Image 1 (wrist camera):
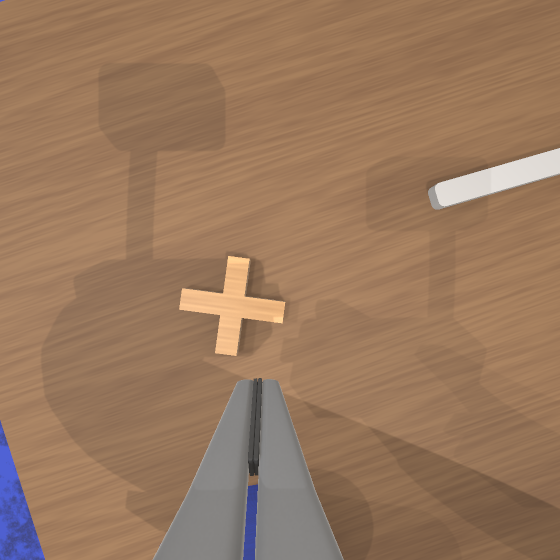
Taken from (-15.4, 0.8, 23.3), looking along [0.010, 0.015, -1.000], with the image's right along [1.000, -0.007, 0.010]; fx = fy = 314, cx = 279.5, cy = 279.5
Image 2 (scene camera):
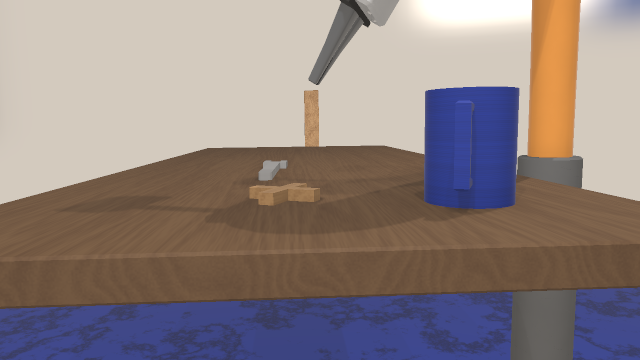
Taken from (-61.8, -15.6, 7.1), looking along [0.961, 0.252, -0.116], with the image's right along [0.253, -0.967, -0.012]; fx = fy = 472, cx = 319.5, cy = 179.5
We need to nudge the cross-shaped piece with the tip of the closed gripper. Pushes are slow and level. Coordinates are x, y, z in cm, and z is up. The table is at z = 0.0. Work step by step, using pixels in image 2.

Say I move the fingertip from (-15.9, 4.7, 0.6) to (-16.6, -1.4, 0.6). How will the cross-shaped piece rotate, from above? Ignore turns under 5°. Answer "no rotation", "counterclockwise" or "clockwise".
Center of mass: (284, 193)
Path: (245, 187) to (297, 190)
Looking along the push, its line passes 2.1 cm left of the center of mass.
Pushing on the left turns it clockwise.
Answer: clockwise
